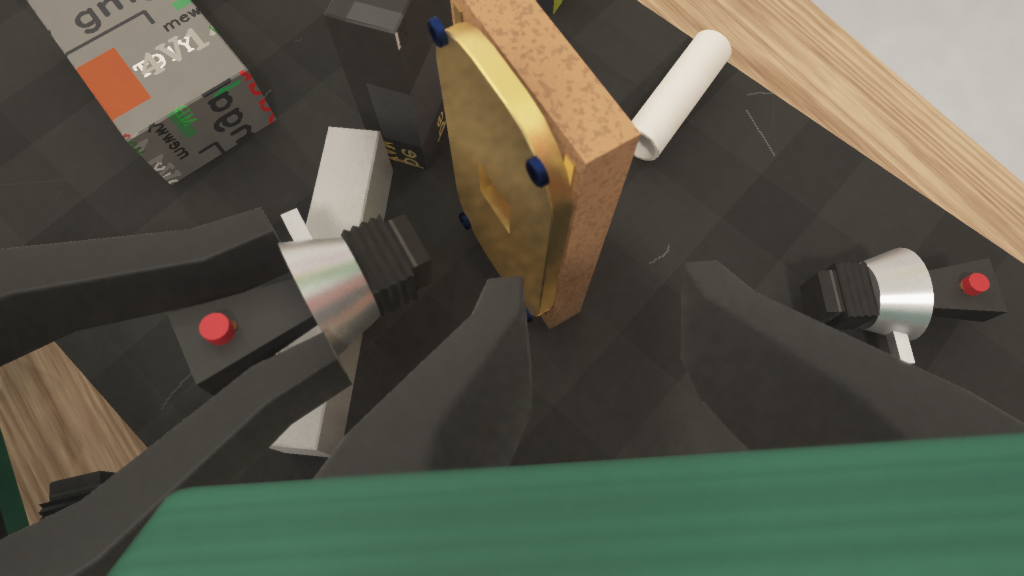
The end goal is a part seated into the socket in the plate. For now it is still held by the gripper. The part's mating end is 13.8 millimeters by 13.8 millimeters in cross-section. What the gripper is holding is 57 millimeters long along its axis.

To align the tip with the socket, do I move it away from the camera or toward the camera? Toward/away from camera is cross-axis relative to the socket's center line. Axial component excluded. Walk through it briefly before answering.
Tip at (419, 248), socket at (494, 198)
Gap along the axis ≈ 24.0 mm
Pushed straight in, it lands at (502, 203)
Its miss has a component of 4.8 px toward the camera
Scale that way ≈ 0.89 px/mm
Offset = 4.8 / 0.89 = 5.4 mm
=> Away
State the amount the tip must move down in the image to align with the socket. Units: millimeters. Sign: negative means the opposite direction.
-2.3
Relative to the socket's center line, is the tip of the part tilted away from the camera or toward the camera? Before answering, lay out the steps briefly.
Tip at (419, 248)
50 mm back along its center line: (222, 340)
If it were straight, that would be at (231, 350)
The difference has a component of 3.8 px toward the camera
At about 1.06 px/mm, that's 3.8 / 1.06 = 3.6 mm
Its tail end leans asin(3.6 / 50) = 4° that way, so its tip points away from the camera
=> Away
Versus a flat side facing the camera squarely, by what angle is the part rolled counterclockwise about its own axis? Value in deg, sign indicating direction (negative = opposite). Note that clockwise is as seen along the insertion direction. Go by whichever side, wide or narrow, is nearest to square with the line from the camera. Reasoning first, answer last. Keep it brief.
Across its tip, its midline runs from (407, 228) to (432, 270)
Square to the camera, that would run from (408, 224) to (431, 272)
So it's rolled about 25° counterclockwise
=> 25
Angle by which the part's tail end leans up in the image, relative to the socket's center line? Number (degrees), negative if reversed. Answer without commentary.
3
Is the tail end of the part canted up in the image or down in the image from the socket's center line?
Up
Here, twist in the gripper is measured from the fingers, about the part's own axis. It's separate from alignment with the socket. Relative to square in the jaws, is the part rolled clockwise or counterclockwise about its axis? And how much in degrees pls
0°
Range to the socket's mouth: 16.8 cm
